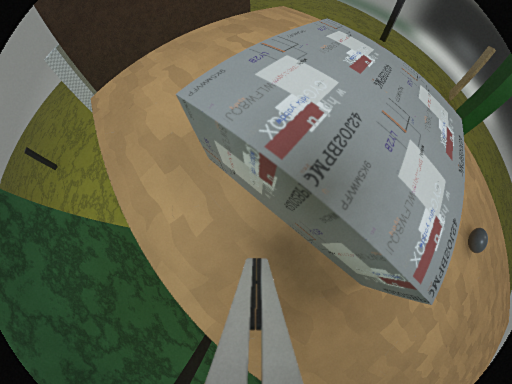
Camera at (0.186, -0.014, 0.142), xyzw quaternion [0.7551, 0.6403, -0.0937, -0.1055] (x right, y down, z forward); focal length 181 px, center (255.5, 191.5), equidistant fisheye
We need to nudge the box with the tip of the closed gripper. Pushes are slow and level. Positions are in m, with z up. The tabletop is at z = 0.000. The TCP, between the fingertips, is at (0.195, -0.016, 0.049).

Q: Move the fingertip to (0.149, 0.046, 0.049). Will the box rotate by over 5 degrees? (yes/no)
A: no

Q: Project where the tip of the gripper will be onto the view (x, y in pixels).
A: (342, 162)
